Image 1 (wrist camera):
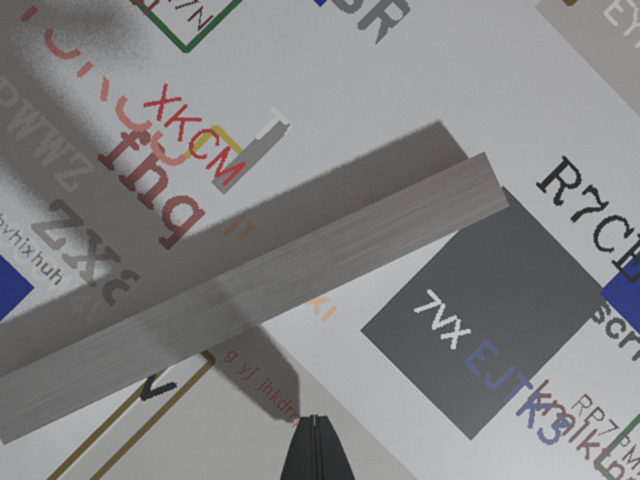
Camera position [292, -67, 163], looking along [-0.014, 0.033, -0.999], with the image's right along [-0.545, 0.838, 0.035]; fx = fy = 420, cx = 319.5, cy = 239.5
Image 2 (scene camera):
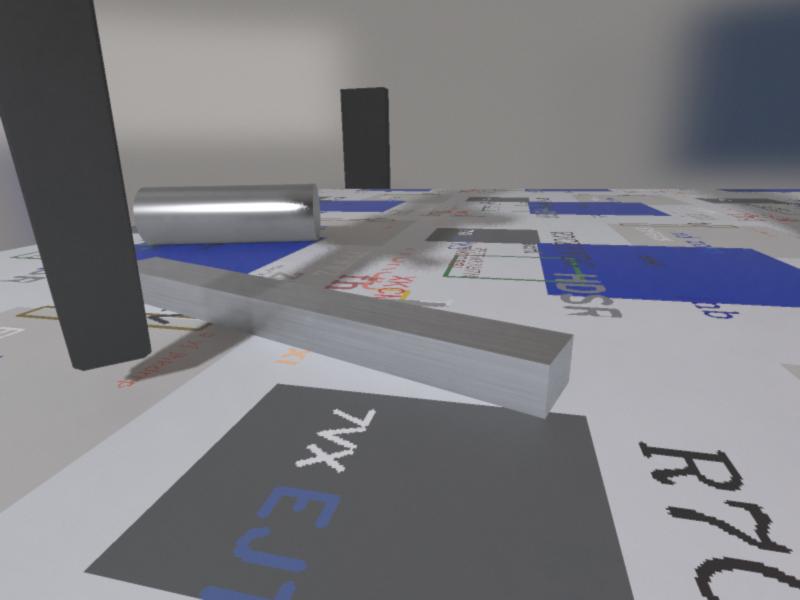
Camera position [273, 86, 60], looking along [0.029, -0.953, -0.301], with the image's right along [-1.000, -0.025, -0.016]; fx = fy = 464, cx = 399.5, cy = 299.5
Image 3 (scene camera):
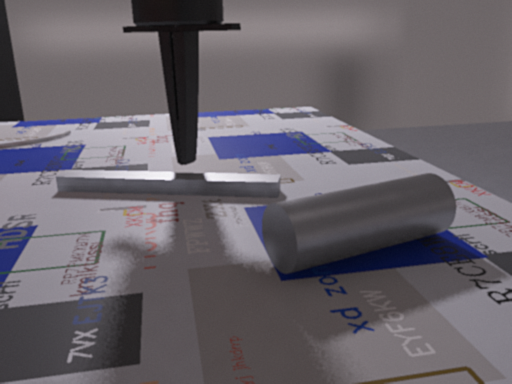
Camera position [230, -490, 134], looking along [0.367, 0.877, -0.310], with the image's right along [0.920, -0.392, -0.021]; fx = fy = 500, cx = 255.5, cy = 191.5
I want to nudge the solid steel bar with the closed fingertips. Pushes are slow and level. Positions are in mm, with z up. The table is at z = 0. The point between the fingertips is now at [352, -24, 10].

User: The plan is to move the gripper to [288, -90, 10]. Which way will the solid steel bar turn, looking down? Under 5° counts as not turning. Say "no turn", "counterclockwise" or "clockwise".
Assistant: counterclockwise
